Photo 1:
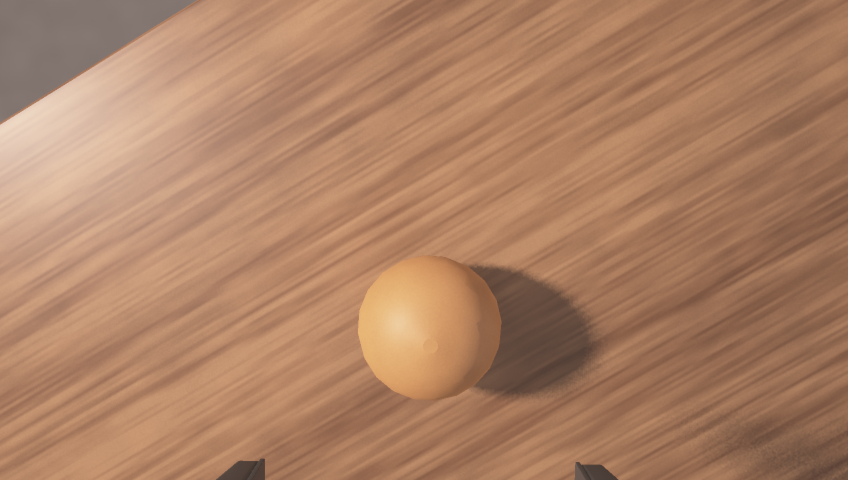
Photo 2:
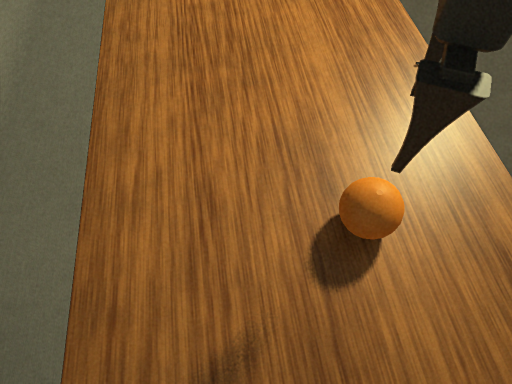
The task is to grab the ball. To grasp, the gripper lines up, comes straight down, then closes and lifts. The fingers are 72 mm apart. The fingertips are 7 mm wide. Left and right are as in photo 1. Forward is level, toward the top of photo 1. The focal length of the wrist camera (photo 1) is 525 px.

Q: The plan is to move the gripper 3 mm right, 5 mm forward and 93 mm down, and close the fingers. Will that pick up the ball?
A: No
